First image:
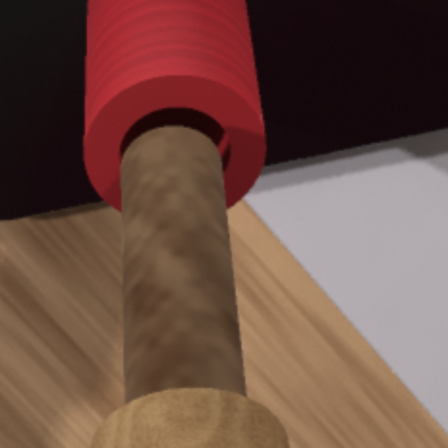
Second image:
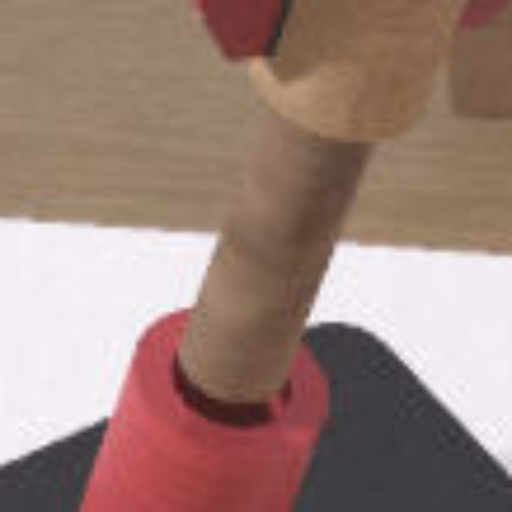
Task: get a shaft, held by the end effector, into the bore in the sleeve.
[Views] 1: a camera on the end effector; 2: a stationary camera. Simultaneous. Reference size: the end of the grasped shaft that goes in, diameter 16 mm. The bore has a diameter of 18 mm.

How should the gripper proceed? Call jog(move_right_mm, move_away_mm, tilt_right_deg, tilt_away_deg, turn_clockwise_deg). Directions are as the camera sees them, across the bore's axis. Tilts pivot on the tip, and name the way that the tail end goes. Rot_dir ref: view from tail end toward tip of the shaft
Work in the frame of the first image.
jog(0.7, 0.4, 0, 0, 0)
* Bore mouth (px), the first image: [174, 154]
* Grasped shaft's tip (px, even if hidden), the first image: [170, 163]
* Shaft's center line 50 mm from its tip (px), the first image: [185, 399]
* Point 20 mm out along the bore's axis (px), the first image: [179, 236]
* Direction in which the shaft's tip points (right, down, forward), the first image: [0.00, -0.77, 0.64]
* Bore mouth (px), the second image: [231, 381]
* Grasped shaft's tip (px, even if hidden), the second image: [230, 368]
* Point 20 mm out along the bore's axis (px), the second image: [265, 286]
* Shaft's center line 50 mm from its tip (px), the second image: [320, 122]
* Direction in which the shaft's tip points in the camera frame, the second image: [-0.31, 0.61, 0.72]
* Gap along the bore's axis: 2.6 mm
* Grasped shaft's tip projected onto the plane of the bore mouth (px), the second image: [225, 380]
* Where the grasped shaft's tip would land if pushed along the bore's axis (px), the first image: [170, 153]
